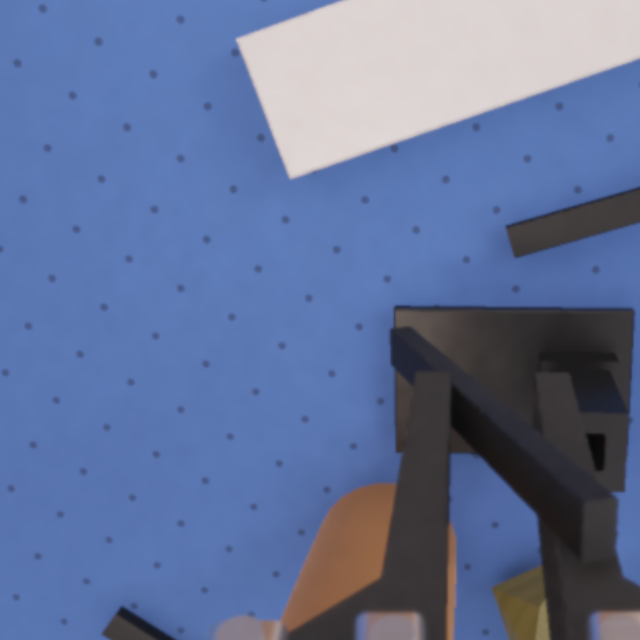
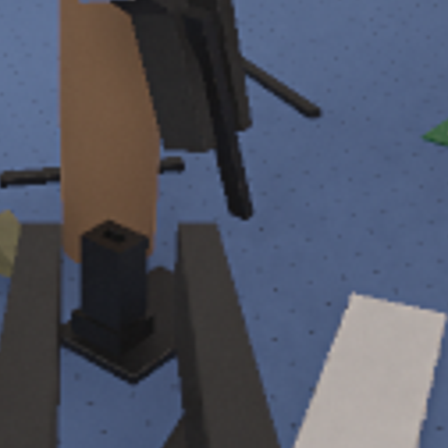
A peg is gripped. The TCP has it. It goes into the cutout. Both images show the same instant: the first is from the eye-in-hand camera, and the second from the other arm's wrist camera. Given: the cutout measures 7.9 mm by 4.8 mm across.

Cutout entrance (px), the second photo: [114, 236]
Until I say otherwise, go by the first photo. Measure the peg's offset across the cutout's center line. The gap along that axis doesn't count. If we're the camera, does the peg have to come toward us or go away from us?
away from us
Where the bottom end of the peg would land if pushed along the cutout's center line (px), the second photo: [241, 216]
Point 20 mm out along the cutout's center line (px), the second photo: [114, 178]
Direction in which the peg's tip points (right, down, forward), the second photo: [0.24, 0.72, 0.65]
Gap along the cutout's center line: 1 mm
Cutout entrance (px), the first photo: [592, 453]
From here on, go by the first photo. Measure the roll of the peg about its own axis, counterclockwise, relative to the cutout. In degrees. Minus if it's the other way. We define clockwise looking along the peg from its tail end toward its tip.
0
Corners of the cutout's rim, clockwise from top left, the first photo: [580, 433], [605, 434], [604, 471], [579, 471]
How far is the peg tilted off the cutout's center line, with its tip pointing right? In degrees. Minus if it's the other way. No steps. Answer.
-21
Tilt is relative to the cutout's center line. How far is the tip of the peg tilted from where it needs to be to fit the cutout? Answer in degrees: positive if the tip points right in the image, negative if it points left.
-21°
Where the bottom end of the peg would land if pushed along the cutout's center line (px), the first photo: [401, 344]
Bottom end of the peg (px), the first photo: [401, 345]
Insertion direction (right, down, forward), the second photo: [-0.01, 0.90, 0.44]
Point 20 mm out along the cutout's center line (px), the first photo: [605, 497]
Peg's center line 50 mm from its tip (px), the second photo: [214, 93]
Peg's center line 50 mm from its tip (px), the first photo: [500, 438]
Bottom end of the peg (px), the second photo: [241, 213]
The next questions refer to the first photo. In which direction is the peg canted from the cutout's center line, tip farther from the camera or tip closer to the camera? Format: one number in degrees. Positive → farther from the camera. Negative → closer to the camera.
-1
